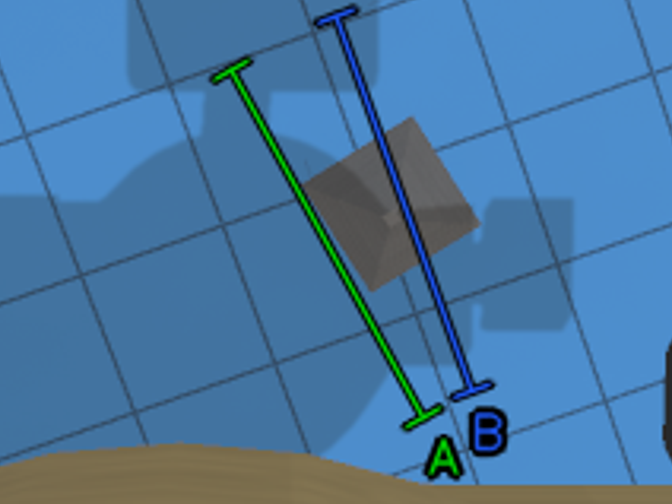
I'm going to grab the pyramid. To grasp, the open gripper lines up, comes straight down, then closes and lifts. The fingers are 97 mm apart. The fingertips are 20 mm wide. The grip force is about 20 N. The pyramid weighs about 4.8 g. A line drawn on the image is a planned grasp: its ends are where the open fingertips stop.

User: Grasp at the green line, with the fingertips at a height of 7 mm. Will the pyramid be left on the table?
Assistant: Yes
